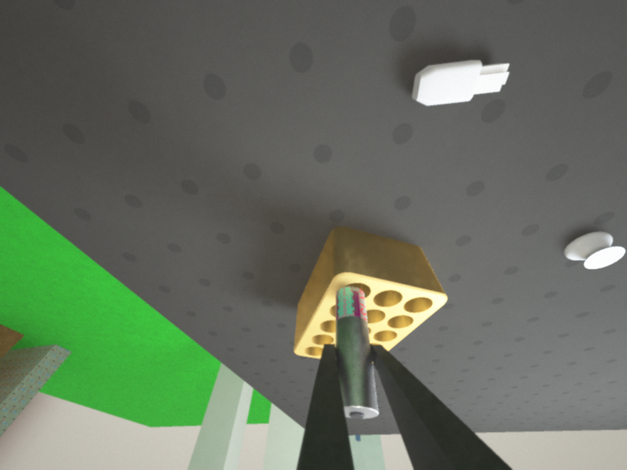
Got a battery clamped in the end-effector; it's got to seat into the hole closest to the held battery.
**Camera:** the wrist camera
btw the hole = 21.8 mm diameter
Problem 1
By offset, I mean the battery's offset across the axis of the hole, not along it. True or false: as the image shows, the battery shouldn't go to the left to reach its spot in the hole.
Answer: True

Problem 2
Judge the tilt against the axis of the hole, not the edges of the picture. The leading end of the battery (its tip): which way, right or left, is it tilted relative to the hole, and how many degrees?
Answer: Right, 3°

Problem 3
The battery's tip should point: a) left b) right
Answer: a
